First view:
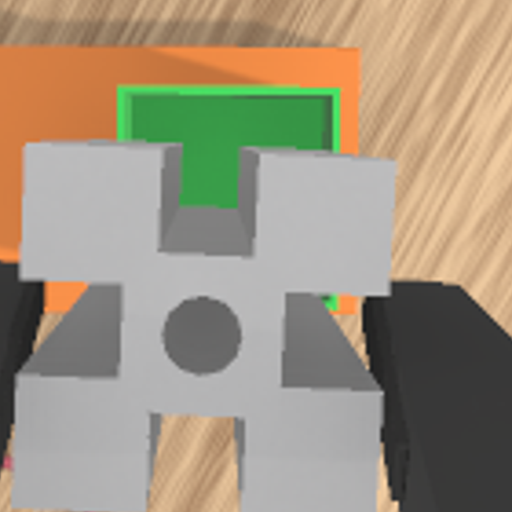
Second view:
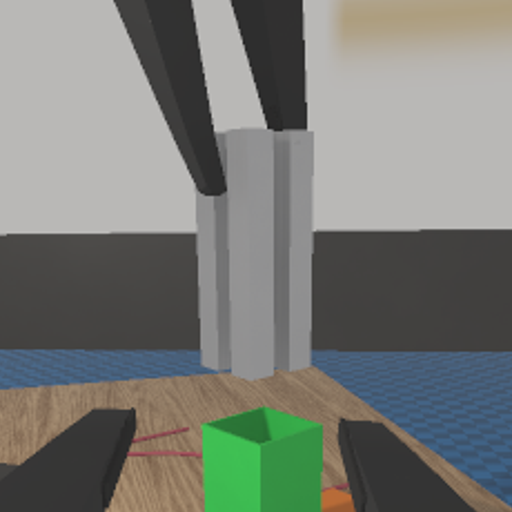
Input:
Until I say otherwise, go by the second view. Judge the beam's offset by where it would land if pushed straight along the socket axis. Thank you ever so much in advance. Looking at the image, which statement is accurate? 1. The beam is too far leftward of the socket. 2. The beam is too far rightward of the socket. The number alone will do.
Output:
1
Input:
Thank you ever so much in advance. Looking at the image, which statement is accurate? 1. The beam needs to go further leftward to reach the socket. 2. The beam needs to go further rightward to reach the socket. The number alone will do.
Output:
2
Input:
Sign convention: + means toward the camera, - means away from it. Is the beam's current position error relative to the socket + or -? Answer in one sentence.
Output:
The error is -.
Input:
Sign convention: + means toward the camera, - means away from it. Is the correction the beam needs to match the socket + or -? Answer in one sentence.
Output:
The correction is +.
